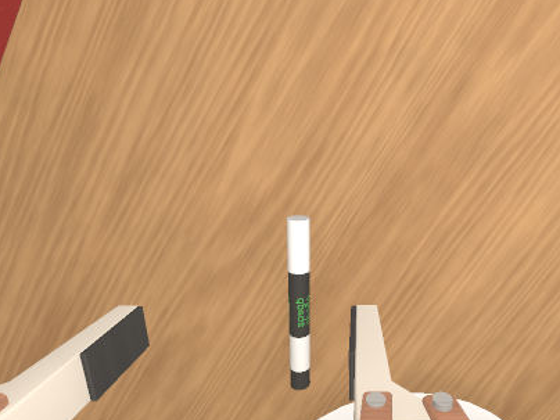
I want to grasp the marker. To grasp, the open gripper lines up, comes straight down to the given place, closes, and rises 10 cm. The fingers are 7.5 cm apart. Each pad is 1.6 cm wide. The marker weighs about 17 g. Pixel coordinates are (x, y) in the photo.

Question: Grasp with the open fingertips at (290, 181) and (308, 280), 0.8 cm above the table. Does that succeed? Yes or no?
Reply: No
